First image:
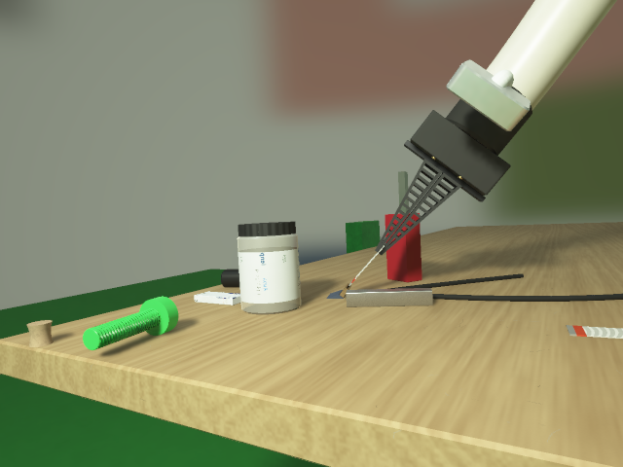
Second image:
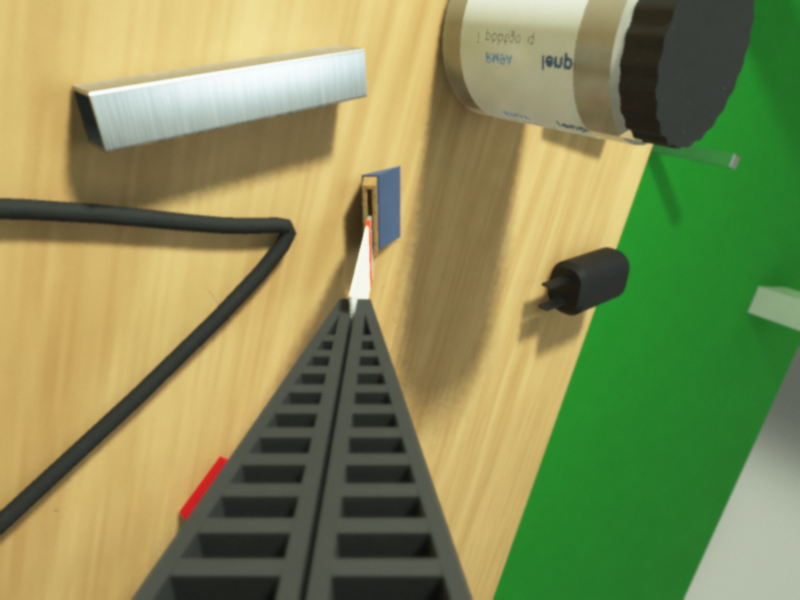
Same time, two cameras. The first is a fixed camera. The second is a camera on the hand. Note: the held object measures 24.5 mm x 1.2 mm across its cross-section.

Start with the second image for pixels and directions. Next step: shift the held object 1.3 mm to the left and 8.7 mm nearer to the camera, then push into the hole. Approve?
Not yet. Tilt the held object's tail end 2 degrees to the right and 2 degrees nearer to the camera, pivoting on its tip. Then make that move, and slide it straight in.
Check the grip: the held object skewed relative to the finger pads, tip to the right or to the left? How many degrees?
3 degrees right
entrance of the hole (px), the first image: [348, 286]
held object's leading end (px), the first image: [350, 284]
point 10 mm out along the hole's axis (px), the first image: [353, 279]
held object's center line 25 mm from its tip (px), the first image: [364, 267]
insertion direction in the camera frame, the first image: [-0.60, 0.78, 0.16]
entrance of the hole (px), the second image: [369, 222]
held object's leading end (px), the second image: [370, 246]
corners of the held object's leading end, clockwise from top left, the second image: [368, 215], [371, 215], [372, 276], [369, 275]
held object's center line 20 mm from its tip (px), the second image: [365, 271]
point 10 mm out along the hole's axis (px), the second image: [368, 232]
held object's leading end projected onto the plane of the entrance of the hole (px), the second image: [370, 245]
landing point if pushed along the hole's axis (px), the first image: [349, 285]
